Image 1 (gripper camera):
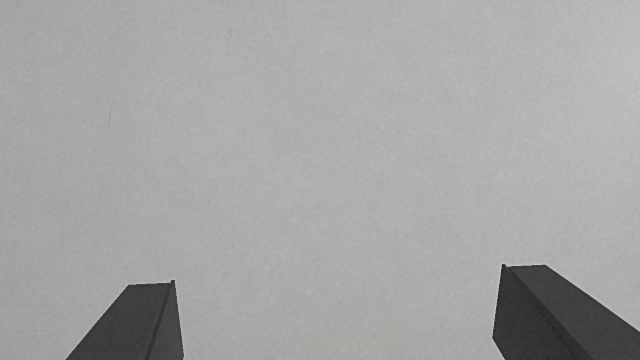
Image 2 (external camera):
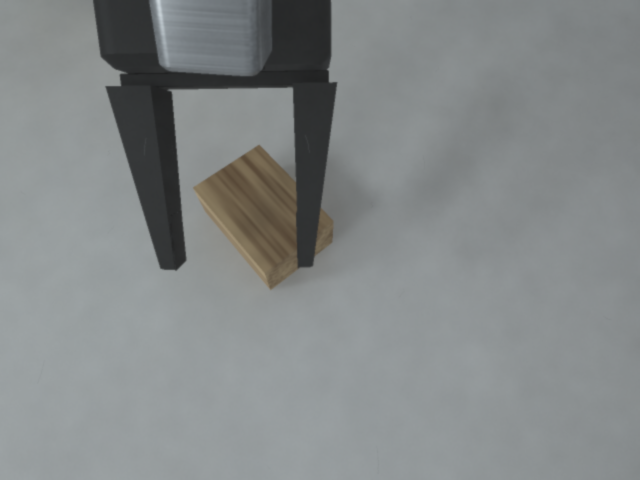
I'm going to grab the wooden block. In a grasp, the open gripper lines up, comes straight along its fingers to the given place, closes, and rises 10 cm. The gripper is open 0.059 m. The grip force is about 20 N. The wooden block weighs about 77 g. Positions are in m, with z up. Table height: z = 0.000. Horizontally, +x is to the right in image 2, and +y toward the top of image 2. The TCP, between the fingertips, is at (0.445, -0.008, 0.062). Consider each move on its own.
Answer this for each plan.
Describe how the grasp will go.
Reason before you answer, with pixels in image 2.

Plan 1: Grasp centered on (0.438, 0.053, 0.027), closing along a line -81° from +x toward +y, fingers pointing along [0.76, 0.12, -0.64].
Open fingertips: (243, 159) and (251, 237)
Their height above the table: 0.027 m
Way in: a finger hits the wooden block at (235, 237).
Answer: A finger hits the wooden block on the way in.

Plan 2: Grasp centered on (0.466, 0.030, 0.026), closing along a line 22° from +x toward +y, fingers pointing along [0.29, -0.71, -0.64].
Open fingertips: (244, 245) and (332, 213)
Their height above the table: 0.026 m
Way in: a finger hits the wooden block at (233, 216).
Answer: A finger hits the wooden block on the way in.
